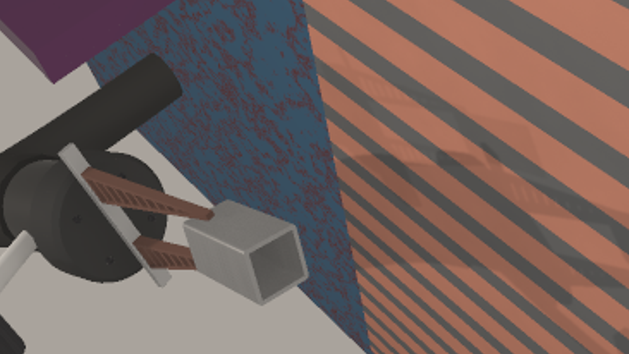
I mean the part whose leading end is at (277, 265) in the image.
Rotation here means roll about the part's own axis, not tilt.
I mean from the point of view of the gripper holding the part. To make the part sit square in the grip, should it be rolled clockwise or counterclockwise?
Clockwise
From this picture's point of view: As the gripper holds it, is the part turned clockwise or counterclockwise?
Clockwise
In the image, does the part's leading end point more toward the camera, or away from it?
Toward
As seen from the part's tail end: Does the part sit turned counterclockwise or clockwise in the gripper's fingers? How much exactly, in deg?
Counterclockwise, 16°
